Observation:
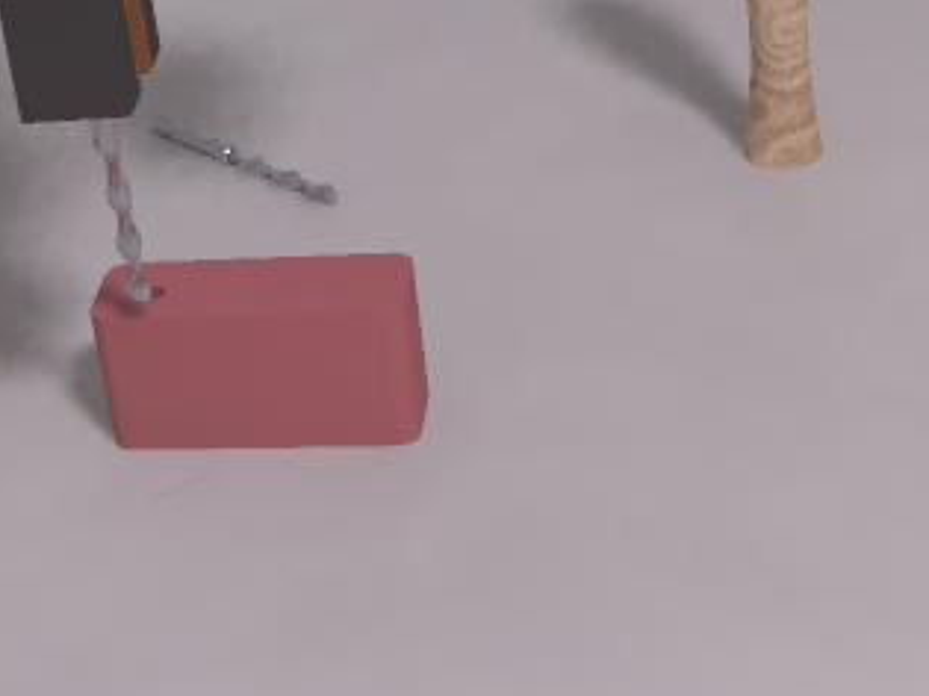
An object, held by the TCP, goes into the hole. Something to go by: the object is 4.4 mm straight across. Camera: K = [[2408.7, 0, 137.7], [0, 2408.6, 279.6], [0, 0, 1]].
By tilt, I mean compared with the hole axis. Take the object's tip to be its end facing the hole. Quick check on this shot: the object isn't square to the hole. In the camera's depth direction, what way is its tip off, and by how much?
Away from the camera, 13.4°
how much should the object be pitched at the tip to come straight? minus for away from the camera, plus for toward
+13.4°
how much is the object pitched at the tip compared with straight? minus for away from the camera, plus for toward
-13.4°
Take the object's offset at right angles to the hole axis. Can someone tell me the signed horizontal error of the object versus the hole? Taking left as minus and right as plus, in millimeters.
-2 mm
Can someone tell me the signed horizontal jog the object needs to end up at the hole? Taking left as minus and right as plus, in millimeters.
+2 mm
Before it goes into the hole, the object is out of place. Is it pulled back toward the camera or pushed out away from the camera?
Pulled back
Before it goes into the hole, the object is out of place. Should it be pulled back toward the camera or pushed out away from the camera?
Pushed out
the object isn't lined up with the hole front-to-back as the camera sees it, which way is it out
forward, toward the camera
